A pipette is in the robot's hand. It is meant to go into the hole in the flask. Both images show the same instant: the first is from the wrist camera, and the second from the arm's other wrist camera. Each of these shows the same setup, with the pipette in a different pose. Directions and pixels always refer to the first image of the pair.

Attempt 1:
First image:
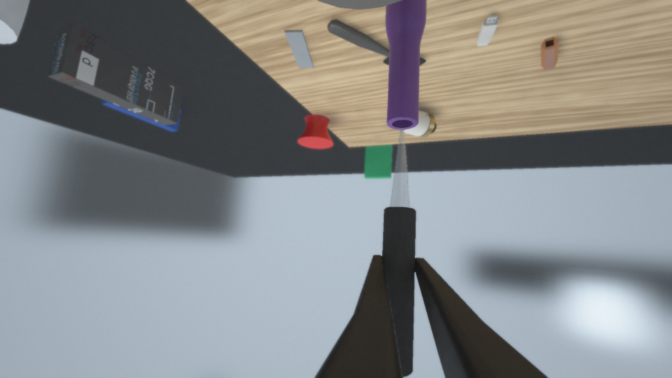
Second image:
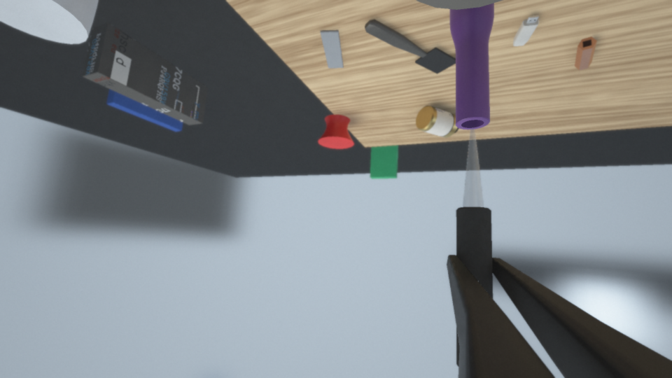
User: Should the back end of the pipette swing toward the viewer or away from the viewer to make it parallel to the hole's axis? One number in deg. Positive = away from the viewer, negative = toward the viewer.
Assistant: 0
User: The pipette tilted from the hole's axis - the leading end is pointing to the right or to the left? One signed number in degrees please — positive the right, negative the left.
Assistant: 0
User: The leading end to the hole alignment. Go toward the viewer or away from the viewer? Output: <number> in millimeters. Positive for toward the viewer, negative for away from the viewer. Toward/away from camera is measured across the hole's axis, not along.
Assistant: 0
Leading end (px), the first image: [402, 129]
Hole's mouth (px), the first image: [402, 124]
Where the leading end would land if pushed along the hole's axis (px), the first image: [402, 124]
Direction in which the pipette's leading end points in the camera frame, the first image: [0.06, -0.99, 0.15]

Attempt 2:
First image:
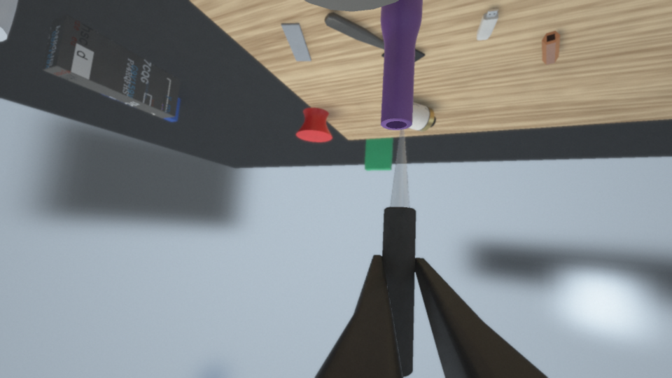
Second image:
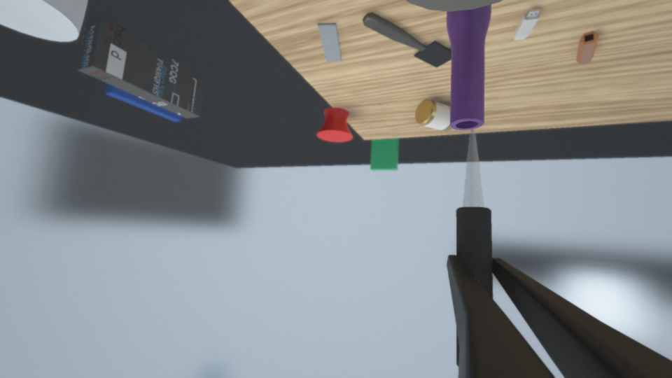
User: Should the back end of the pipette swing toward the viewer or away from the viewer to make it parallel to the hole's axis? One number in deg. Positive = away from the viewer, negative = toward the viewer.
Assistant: 2
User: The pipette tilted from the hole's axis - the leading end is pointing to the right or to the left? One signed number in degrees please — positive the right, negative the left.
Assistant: -1
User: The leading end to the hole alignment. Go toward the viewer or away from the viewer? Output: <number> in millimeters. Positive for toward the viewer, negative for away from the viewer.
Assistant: 1
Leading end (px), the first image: [402, 129]
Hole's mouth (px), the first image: [396, 125]
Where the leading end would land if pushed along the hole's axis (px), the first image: [402, 125]
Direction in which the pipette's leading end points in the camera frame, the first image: [0.06, -0.99, 0.15]

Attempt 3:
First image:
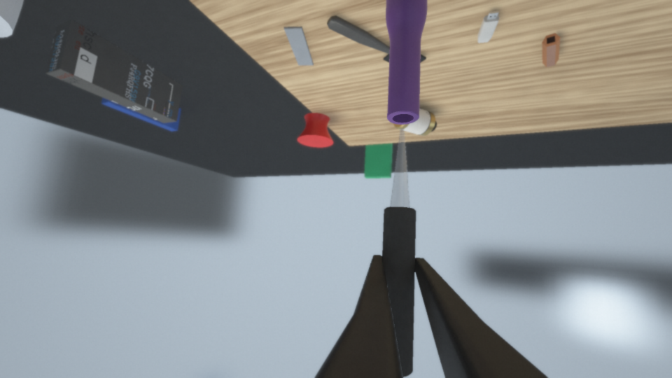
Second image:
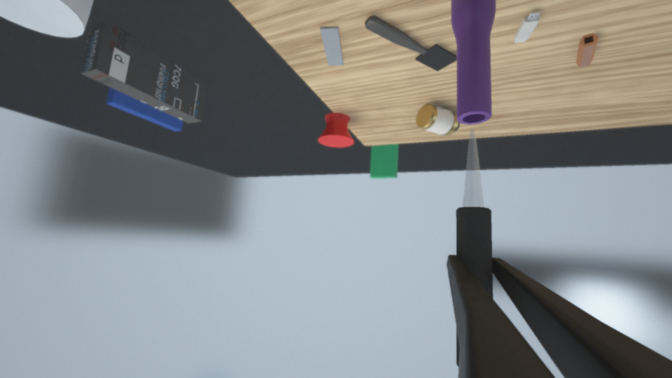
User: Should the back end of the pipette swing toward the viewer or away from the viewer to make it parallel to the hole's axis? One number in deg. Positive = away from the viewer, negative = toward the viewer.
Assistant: 0
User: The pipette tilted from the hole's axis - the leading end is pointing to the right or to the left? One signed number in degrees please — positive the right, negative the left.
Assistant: 0
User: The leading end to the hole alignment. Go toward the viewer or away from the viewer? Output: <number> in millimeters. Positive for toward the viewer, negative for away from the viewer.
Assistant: 2
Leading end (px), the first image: [402, 129]
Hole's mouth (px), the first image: [402, 118]
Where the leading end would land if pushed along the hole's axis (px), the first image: [402, 120]
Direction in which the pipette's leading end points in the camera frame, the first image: [0.06, -0.99, 0.15]
